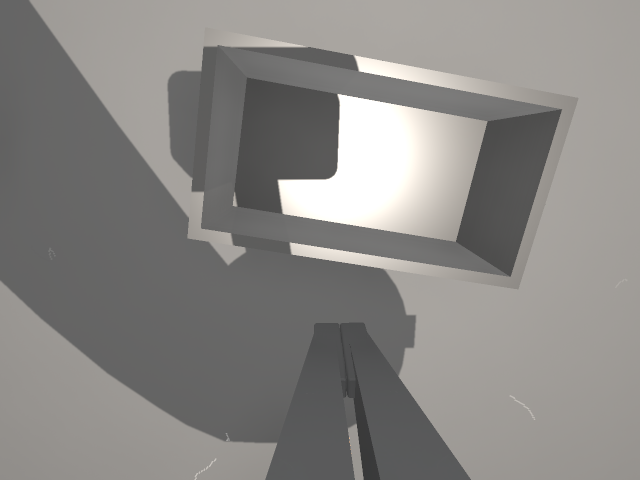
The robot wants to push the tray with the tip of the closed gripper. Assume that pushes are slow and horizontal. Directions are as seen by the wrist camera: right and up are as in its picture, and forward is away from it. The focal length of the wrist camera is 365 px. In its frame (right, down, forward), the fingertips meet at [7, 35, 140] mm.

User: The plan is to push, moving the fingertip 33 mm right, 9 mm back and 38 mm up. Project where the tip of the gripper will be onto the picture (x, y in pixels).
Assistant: [432, 231]

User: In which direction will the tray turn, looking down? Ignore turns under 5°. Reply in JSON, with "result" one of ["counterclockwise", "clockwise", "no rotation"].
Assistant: {"result": "counterclockwise"}

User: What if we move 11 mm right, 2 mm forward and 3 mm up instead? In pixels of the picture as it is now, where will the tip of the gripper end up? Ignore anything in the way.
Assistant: [367, 322]
